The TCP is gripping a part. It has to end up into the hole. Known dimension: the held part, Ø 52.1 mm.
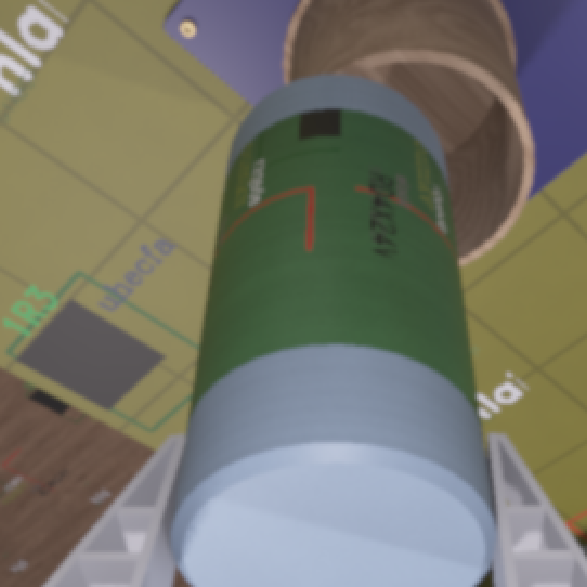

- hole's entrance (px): (408, 176)
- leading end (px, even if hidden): (337, 177)
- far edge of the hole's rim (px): (409, 271)
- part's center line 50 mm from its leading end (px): (337, 310)
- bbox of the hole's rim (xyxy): [292, 62, 524, 271]
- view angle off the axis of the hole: 31°
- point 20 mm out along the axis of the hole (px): (412, 224)
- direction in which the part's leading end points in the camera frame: [-0.04, -0.76, 0.65]
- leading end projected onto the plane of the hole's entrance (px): (337, 173)
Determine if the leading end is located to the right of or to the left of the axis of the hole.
left
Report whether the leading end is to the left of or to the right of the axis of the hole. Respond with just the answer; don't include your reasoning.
left
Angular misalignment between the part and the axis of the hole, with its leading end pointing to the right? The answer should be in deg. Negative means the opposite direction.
0
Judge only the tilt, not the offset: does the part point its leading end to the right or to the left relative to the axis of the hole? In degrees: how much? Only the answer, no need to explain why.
0°
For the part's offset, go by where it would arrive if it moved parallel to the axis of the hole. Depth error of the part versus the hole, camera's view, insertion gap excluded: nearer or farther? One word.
nearer
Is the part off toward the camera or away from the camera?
toward the camera
